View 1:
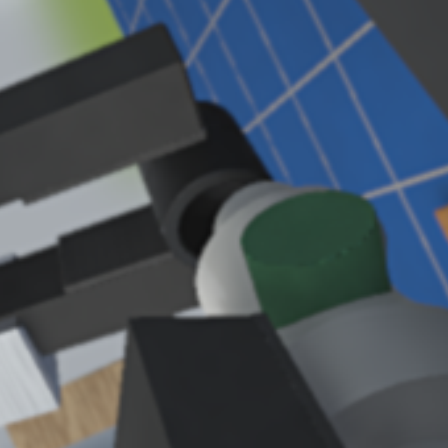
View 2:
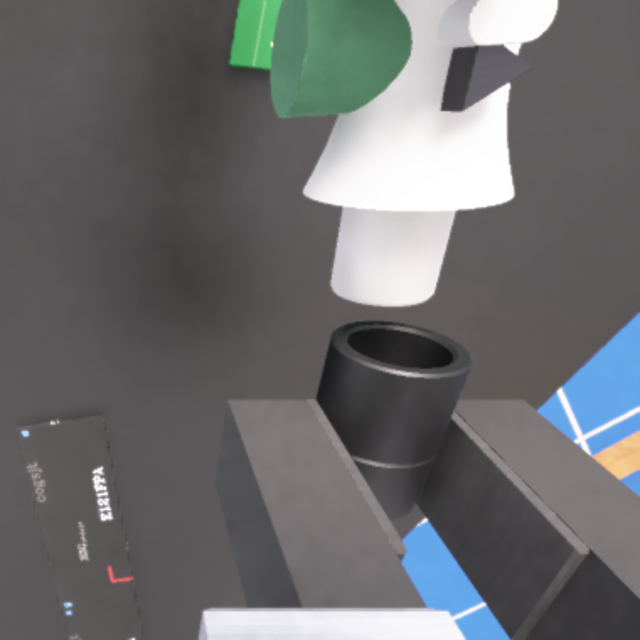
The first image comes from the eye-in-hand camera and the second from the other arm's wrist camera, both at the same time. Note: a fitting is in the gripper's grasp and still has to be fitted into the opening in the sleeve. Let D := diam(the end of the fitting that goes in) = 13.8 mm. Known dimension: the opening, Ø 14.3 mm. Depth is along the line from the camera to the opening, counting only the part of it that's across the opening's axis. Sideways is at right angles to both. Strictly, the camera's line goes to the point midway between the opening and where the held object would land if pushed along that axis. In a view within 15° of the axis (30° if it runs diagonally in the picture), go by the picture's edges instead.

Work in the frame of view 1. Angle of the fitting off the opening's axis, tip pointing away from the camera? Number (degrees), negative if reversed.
+3
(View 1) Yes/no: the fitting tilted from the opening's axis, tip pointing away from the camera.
yes
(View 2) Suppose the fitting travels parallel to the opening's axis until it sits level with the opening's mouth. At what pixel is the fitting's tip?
x=367, y=333
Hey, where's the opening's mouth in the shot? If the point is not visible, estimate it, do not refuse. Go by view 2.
x=399, y=344
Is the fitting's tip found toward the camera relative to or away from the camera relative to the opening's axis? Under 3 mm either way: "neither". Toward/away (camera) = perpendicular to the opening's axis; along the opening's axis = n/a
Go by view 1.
neither
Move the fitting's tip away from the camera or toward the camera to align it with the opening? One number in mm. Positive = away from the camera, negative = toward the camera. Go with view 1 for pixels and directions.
+2.2
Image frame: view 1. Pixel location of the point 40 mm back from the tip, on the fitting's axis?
x=366, y=392
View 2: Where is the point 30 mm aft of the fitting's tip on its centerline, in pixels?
x=430, y=49
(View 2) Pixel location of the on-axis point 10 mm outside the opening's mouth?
x=420, y=279
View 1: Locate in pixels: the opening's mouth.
x=225, y=223
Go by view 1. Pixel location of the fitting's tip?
x=260, y=222
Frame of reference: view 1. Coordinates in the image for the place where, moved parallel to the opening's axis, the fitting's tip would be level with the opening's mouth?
x=247, y=199
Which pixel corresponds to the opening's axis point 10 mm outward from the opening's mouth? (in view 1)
x=242, y=258
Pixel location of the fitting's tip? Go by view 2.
x=379, y=290
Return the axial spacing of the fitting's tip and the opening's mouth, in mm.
6.9 mm
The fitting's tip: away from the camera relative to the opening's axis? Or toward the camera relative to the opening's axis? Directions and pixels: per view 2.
away
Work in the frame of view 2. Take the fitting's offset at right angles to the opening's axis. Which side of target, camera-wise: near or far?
Far.
